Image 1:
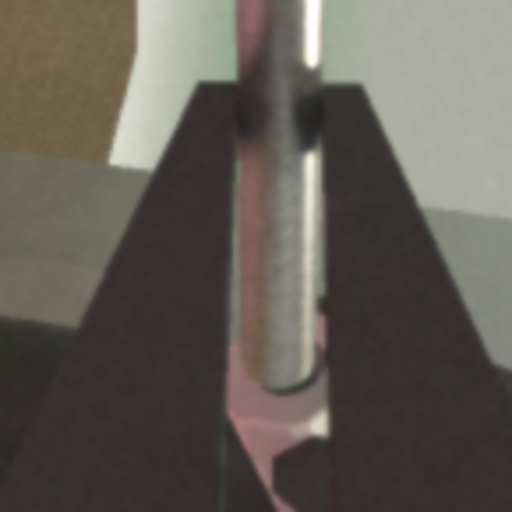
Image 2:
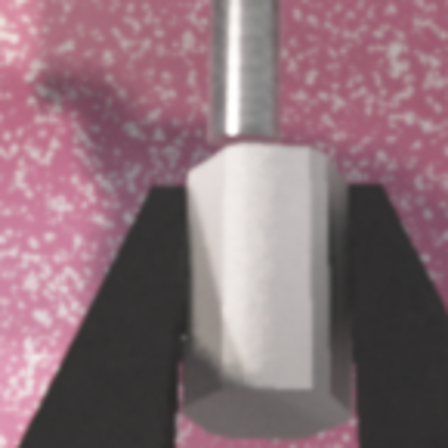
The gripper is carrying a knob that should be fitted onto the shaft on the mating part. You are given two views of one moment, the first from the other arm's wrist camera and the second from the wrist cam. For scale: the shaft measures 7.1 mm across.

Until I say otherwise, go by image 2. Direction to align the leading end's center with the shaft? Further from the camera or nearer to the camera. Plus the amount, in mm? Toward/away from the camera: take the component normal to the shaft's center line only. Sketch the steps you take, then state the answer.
Image 2: leading end at [267, 179], shaft at [243, 141]
Image 1: leading end at [290, 366], shaft at [277, 358]
Let g be the gap along the axis, d the offset away from image 2's camera, and s the offset to the right in image 2
s ≈ 2.3 mm
In image 2 it looks 3.5 mm out along the axis: 0.98 g + 0.22 d = 3.5
In image 1 it looks 1.3 mm across the axis (right is positive): -1.0 d + 0.01 s = 1.3
Solving: g = 3.9 mm, d = -1.3 mm
Answer: further, 1.3 mm

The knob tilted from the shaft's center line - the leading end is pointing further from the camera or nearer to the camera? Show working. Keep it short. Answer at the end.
If it were straight, the knob would be seen about 79° from end-on
It's seen about 62° from end-on
Its tail end leans 79 - 62 = 17° nearer to the camera, so its leading end points further from the camera
Answer: further

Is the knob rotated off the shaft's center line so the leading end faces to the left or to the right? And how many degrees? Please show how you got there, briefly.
Leading end at [267, 179]
20 mm back along its center line: [267, 378]
If it were straight, that would be at [263, 391]
The difference has a component of 2.7 px to the right
At about 10.93 px/mm, that's 2.7 / 10.93 = 0.2 mm
Its tail end leans asin(0.2 / 20) = 1° that way, so its leading end points to the left
Answer: left, 1°
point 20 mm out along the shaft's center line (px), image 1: [276, 480]
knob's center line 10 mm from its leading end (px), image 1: [317, 424]
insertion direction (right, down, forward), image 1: [-0.01, -0.72, -0.70]
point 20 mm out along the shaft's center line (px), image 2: [239, 349]
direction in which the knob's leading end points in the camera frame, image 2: [0.01, -0.91, 0.42]
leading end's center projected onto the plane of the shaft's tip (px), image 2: [268, 139]
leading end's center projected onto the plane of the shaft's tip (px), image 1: [290, 340]

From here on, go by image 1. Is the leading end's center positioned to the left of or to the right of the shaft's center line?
right

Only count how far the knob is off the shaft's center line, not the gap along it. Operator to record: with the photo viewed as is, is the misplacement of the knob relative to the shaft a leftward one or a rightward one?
Rightward
